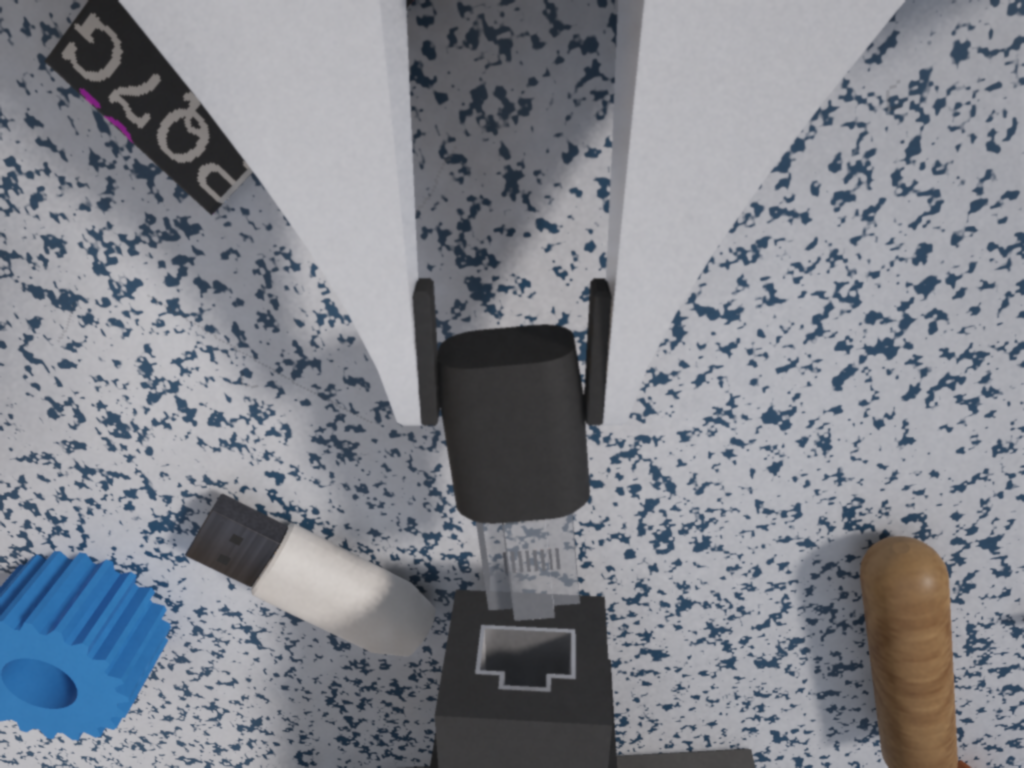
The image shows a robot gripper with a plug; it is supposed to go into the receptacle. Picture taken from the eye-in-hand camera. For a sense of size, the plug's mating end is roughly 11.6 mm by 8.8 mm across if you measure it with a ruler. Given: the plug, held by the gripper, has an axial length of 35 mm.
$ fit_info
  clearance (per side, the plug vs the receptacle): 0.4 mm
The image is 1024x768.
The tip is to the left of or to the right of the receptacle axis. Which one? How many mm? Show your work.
Tip at (533, 590), receptacle at (526, 651)
Gap along the axis ≈ 11.6 mm
Pushed straight in, it lands at (532, 651)
Its miss has a component of 5.8 px to the right
Scale that way ≈ 7.24 px/mm
Offset = 5.8 / 7.24 = 0.8 mm
Answer: right, 0.8 mm

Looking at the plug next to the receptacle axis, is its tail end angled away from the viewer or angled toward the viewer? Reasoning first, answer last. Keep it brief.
If it were straight, the plug would be seen about 45° from end-on
It's seen about 49° from end-on
Its tail end leans 49 - 45 = 4° away from the viewer, so its tip points toward the viewer
Answer: away

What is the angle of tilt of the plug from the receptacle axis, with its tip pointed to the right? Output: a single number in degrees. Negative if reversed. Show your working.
Tip at (533, 590)
30 mm back along its center line: (510, 385)
If it were straight, that would be at (537, 394)
The difference has a component of 27.4 px to the left
At about 8.89 px/mm, that's 27.4 / 8.89 = 3.1 mm
Its tail end leans asin(3.1 / 30) = 6° that way, so its tip points to the right
Answer: 6
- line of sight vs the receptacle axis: 41°
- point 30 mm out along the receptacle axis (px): (529, 477)
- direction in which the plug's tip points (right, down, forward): [0.10, 0.90, 0.43]
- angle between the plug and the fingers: 7°
